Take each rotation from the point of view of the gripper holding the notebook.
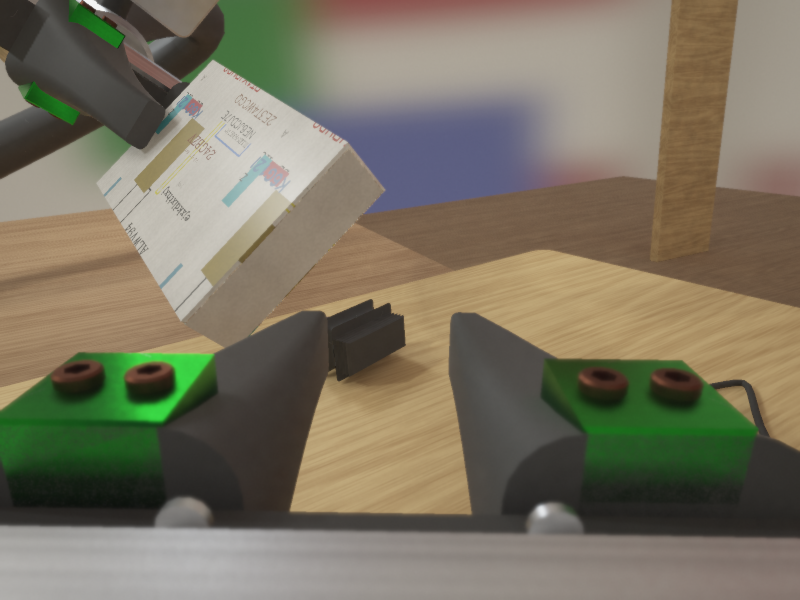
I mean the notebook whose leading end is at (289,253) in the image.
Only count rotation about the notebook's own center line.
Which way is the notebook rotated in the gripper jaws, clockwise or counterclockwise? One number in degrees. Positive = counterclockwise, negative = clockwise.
11
